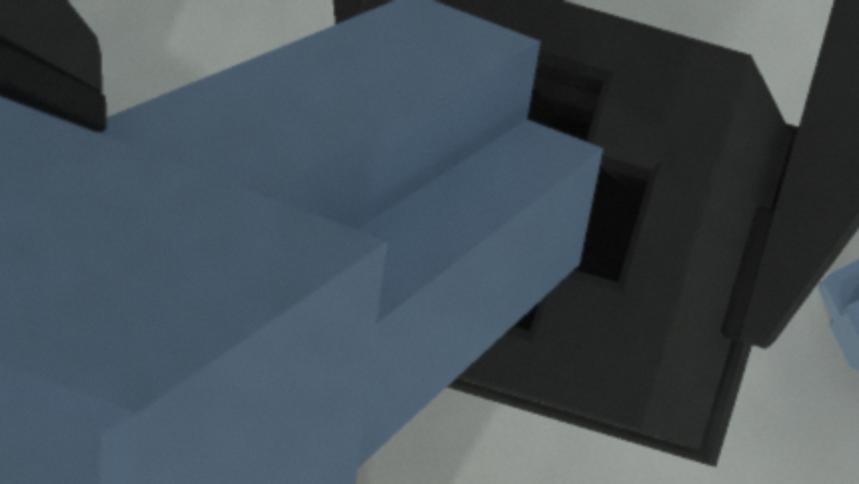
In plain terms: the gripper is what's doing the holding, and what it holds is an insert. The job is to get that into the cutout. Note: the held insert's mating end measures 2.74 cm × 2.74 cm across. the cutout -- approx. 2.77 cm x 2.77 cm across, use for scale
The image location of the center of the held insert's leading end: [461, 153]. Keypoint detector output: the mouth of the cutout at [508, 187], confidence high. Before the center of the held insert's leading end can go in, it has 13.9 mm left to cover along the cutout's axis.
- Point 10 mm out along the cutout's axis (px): [475, 163]
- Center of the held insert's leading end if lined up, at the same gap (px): [460, 153]
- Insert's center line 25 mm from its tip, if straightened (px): [348, 72]
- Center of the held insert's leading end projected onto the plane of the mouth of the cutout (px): [508, 187]

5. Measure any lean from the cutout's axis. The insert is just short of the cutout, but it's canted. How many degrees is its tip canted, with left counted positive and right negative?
-7.6°

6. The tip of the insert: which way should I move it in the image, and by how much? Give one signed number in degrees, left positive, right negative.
7.6°

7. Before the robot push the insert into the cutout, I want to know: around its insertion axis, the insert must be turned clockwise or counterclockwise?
Counterclockwise

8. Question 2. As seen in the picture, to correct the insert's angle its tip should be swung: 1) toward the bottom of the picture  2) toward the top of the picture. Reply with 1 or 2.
1

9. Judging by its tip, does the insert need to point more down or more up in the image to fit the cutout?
down

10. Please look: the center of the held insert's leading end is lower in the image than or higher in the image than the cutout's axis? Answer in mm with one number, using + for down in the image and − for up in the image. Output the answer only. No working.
0.0
